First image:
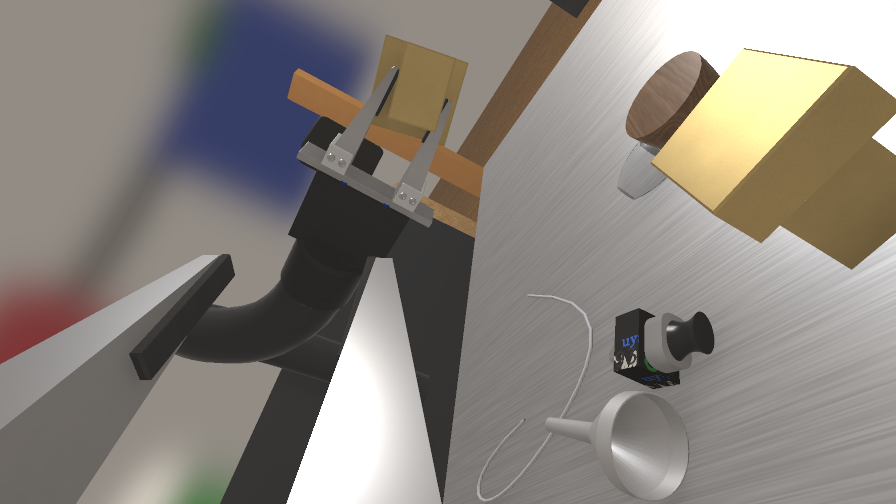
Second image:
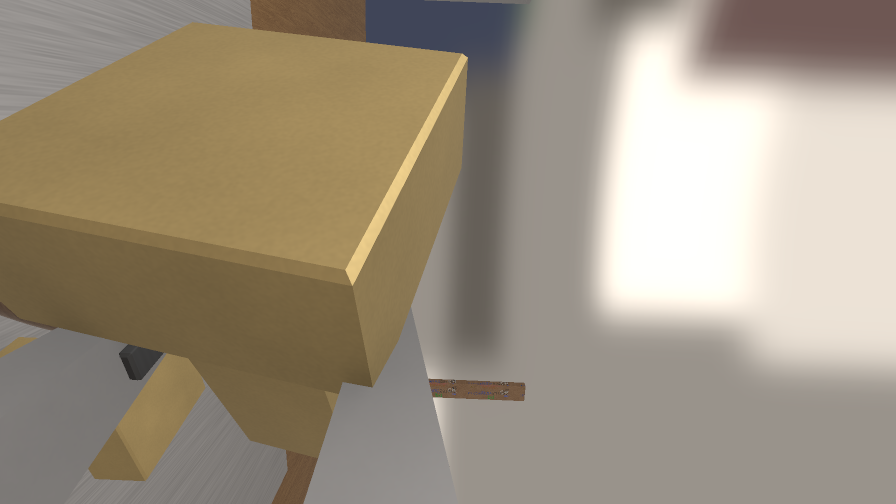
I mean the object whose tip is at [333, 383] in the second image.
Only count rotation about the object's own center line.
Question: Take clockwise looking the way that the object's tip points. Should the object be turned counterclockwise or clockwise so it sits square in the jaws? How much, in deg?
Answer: counterclockwise, 13°

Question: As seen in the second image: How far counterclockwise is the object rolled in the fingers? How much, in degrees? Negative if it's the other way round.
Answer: -13

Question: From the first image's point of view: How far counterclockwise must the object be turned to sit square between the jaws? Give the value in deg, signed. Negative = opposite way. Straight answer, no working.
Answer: -13
